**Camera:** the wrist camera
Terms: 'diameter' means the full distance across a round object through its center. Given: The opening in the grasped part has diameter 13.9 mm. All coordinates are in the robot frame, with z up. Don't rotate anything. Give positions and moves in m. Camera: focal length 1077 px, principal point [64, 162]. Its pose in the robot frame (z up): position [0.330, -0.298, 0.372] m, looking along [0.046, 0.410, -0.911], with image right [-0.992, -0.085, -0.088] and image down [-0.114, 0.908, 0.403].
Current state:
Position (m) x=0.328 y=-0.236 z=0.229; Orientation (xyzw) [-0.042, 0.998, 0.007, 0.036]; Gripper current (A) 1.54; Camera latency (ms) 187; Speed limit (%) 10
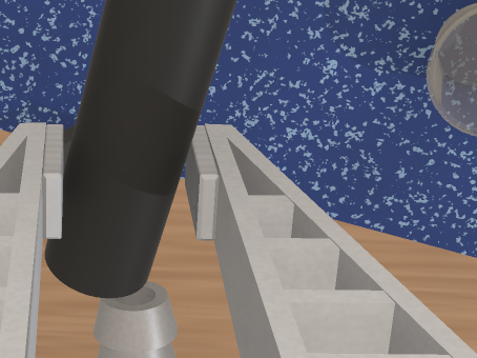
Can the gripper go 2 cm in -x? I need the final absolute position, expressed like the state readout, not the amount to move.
x=0.308 y=-0.236 z=0.229

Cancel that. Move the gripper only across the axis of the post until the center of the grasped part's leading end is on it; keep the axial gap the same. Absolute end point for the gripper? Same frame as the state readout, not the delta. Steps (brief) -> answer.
Now at x=0.328 y=-0.236 z=0.229
Move by x=-0.005 y=0.000 z=-0.005
x: 0.328 - 0.005 = 0.323
y: -0.236 + 0.000 = -0.236
z: 0.229 - 0.005 = 0.224
Final answer: x=0.323 y=-0.236 z=0.224

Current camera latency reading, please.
187 ms
